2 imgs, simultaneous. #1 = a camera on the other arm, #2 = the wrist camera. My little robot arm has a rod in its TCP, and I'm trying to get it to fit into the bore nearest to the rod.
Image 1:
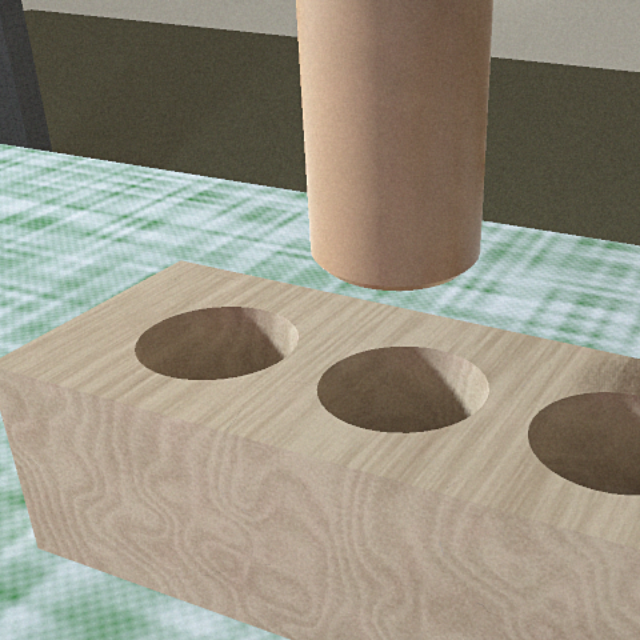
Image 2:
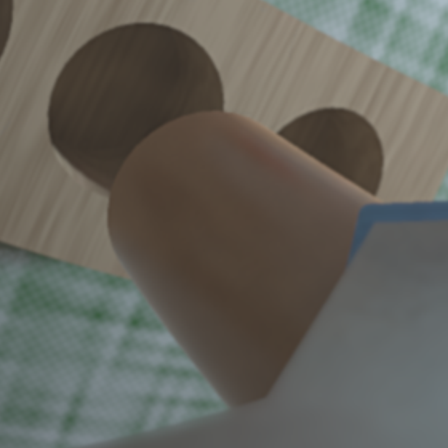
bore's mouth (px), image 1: (403,386)
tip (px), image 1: (396,256)
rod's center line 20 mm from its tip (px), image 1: (395,116)
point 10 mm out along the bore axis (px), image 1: (402,326)
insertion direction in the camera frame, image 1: [-0.03, 0.86, 0.52]
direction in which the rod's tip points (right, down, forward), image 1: [-0.04, 0.83, 0.56]
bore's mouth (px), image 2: (139,114)
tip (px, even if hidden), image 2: (201,204)
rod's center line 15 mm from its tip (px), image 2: (262,262)
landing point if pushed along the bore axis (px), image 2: (145,140)
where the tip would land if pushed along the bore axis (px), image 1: (397,373)

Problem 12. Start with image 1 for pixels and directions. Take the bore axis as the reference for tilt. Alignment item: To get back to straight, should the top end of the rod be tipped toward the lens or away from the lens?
The top end should be tipped 3° away from the lens.

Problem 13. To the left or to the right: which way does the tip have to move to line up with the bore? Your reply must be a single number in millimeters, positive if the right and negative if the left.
0.8

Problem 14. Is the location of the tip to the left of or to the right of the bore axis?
left

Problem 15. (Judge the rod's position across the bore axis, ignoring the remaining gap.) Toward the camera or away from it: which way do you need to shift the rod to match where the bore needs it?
Toward

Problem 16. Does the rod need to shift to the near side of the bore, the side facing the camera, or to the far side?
near
